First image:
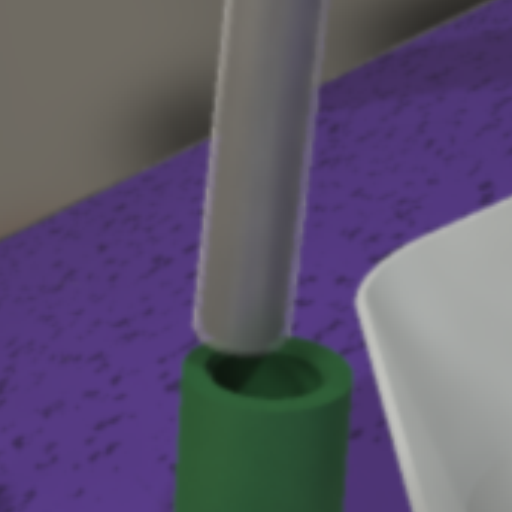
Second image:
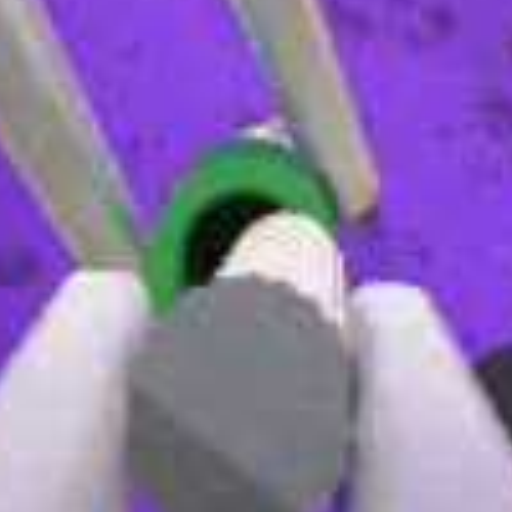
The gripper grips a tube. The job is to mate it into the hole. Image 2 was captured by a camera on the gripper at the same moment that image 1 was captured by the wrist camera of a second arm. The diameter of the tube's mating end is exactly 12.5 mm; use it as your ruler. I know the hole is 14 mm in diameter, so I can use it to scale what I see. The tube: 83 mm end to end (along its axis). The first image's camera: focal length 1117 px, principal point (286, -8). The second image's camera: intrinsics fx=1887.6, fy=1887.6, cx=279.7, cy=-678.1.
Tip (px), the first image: (241, 335)
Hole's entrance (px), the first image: (267, 369)
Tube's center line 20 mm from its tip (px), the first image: (257, 184)
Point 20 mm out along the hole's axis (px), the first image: (277, 214)
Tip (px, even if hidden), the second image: (286, 276)
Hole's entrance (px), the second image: (245, 266)
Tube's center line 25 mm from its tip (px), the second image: (276, 307)
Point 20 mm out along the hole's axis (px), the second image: (244, 289)
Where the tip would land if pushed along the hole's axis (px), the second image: (286, 273)
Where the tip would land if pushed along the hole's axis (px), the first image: (239, 357)

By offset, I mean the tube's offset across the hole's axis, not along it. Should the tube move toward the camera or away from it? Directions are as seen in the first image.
toward

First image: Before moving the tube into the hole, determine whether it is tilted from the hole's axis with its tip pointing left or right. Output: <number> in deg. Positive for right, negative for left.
-3

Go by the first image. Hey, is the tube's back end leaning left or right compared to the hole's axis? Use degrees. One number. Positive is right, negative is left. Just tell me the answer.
+3

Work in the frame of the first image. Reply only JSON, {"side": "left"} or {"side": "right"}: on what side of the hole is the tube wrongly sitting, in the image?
{"side": "left"}

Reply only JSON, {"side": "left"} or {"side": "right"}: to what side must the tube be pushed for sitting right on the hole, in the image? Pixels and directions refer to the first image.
{"side": "right"}
